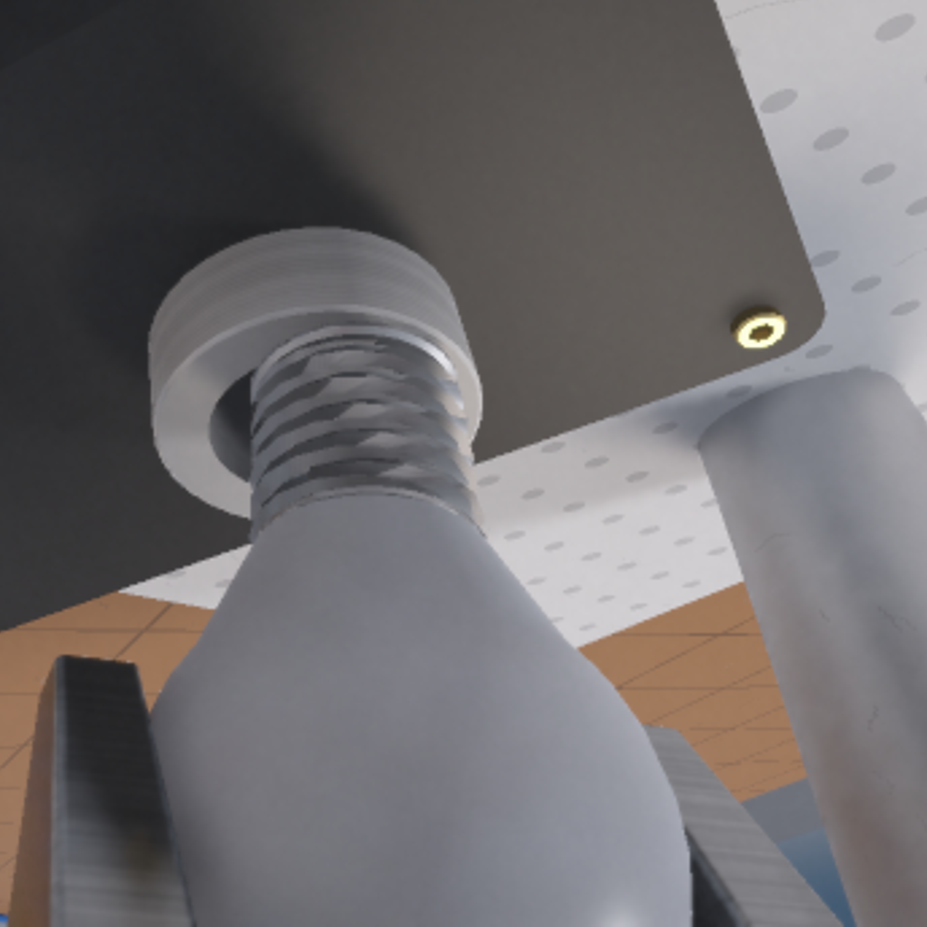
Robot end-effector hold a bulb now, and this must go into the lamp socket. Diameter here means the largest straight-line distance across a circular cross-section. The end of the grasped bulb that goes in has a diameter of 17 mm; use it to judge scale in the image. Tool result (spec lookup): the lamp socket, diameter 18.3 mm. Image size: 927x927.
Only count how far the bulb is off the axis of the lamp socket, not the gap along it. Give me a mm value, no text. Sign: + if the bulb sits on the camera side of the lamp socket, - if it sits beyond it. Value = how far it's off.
5.3

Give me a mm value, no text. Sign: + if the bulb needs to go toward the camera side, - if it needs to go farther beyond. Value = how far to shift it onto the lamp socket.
-5.3

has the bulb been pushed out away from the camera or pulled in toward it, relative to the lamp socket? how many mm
pulled in toward the camera, 5.3 mm

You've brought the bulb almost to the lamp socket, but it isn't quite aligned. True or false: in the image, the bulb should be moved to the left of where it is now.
True

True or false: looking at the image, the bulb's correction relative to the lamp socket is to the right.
False

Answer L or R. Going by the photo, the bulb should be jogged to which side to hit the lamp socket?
L

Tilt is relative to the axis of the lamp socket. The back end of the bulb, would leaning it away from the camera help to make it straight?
No

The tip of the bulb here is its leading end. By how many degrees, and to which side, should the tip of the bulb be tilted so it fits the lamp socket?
5° to the left

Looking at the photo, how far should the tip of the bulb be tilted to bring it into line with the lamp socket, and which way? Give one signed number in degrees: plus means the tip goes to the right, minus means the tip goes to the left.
-5°
